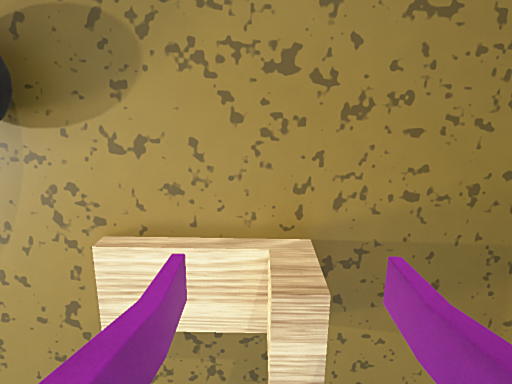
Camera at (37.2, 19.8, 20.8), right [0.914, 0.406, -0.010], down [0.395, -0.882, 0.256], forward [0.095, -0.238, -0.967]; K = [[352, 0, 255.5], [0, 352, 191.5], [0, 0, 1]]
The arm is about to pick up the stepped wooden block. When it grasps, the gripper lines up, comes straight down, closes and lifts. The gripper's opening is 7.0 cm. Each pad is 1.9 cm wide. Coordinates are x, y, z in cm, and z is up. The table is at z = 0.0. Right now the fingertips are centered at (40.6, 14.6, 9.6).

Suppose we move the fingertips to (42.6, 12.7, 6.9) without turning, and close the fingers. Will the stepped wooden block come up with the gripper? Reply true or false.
false
